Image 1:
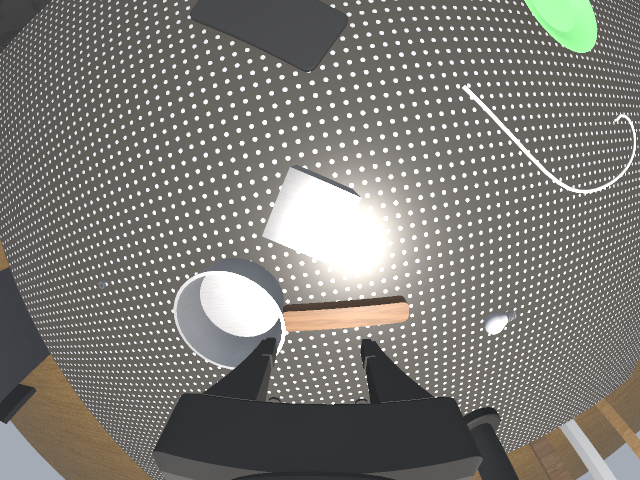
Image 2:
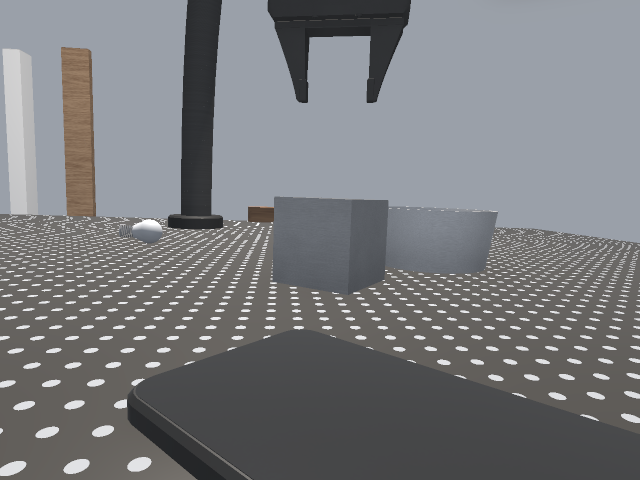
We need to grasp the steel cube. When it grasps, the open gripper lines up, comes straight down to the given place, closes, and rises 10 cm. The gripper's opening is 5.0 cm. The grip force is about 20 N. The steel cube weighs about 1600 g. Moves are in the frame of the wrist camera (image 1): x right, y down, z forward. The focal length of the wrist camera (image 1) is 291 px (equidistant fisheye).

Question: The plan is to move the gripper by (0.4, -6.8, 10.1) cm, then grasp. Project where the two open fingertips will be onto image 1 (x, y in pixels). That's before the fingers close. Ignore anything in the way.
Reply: (295, 233) and (350, 234)

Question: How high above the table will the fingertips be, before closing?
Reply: 2.2 cm

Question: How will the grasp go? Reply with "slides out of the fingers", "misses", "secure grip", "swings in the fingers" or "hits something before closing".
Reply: hits something before closing

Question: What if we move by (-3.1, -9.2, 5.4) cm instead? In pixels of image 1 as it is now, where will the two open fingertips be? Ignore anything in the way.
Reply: (247, 200) and (311, 200)

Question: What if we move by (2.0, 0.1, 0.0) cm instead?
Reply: (311, 346) and (394, 345)

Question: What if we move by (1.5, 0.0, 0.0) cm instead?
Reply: (301, 345) and (385, 344)

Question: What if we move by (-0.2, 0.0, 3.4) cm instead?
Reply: (280, 328) and (351, 329)

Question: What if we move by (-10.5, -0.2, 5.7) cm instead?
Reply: (167, 310) and (220, 315)

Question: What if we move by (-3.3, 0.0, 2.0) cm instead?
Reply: (232, 332) and (306, 336)

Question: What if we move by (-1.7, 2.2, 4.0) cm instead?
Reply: (263, 352) and (330, 354)

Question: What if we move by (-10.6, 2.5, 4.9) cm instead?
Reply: (164, 343) and (218, 350)
